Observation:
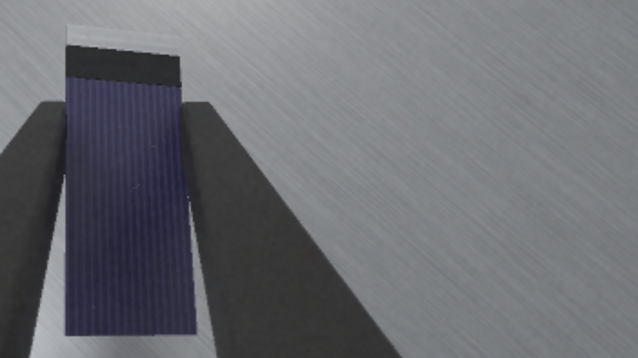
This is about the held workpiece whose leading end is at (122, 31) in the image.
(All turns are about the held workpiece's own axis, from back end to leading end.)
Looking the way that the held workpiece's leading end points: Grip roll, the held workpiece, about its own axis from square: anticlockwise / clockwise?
clockwise
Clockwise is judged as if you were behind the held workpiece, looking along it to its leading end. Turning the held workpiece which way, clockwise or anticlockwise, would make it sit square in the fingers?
anticlockwise
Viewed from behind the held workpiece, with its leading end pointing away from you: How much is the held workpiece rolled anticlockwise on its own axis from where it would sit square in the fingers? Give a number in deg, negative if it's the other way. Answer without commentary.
-18
